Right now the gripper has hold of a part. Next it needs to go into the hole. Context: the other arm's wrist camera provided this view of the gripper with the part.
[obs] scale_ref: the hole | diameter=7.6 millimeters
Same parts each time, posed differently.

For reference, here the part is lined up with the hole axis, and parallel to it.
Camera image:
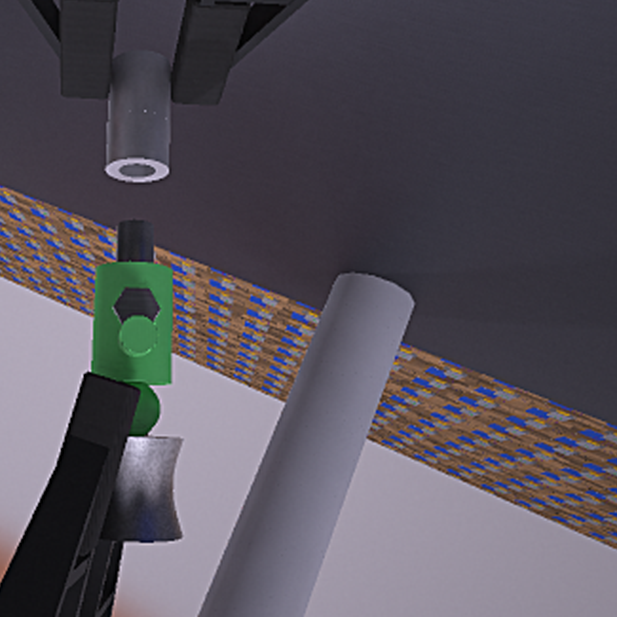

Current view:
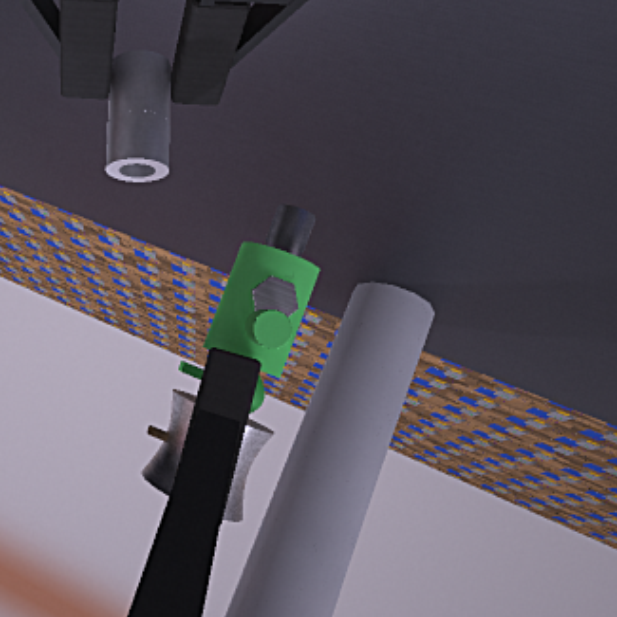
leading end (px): [297, 211]
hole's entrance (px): [137, 170]

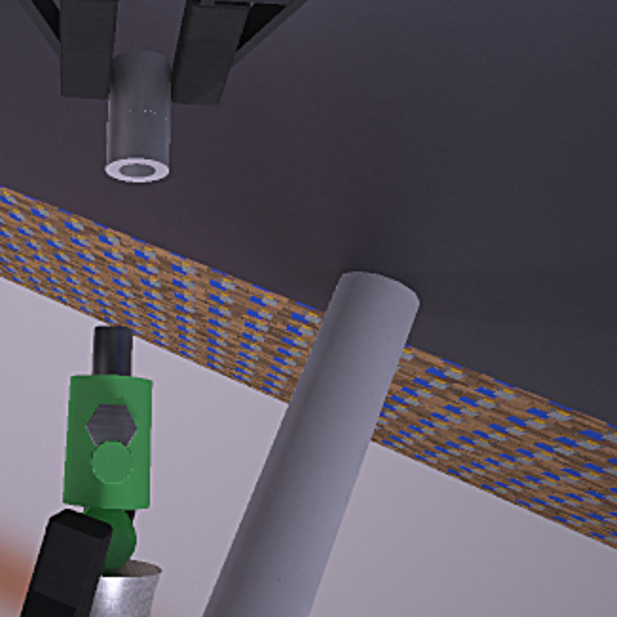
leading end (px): [113, 328]
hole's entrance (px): [137, 170]

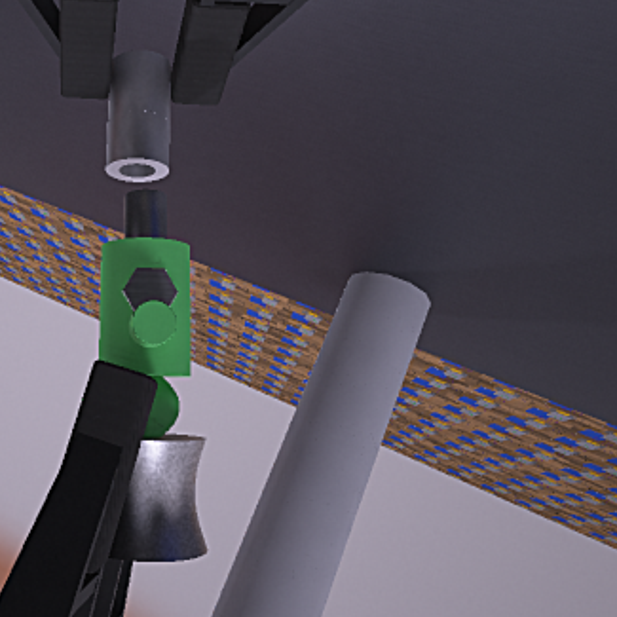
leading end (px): [145, 195]
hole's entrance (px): [137, 170]

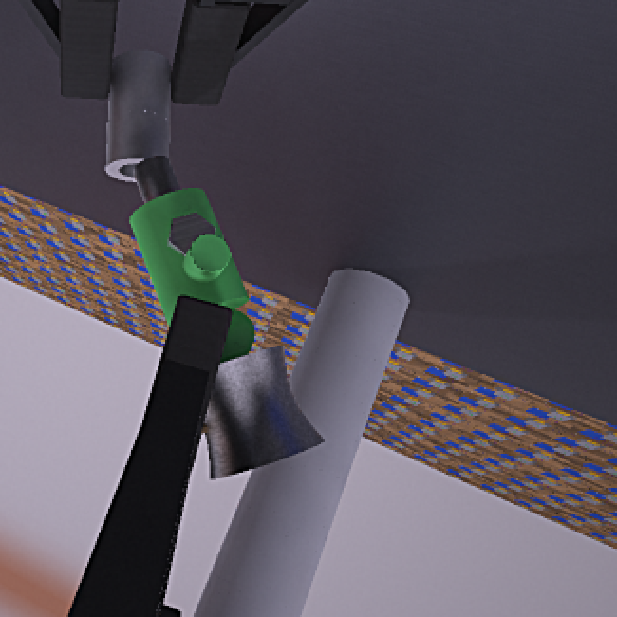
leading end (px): [150, 164]
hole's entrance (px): [137, 170]

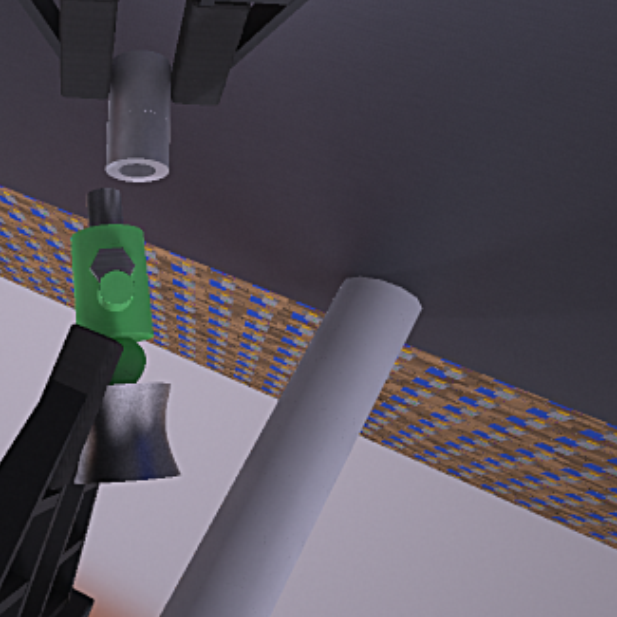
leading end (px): [103, 194]
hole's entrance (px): [137, 170]

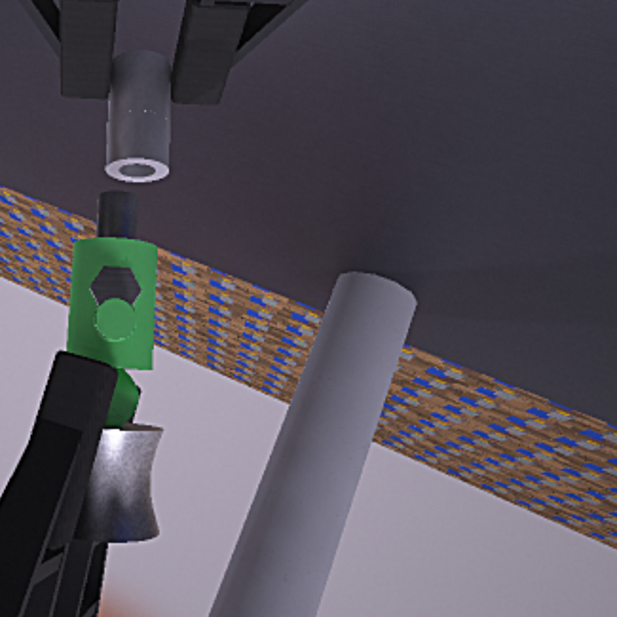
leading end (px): [118, 196]
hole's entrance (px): [137, 170]
